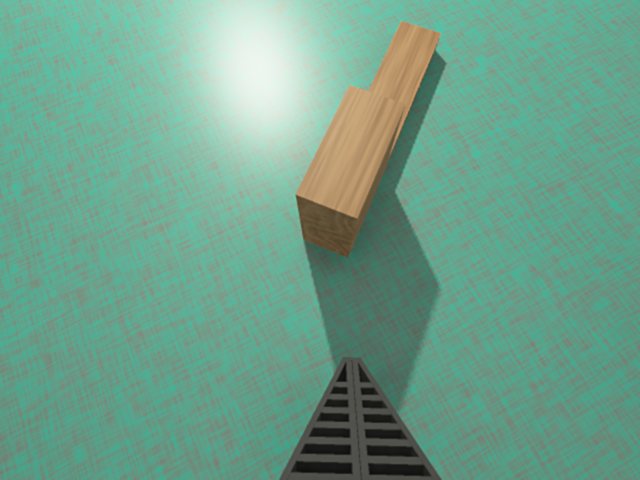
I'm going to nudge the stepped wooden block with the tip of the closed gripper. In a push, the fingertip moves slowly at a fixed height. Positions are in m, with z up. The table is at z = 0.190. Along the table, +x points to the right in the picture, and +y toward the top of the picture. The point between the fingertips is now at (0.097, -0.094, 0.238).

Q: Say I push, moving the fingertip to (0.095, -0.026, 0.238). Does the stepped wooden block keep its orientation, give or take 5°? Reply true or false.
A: true

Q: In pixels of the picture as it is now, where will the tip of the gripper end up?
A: (341, 201)
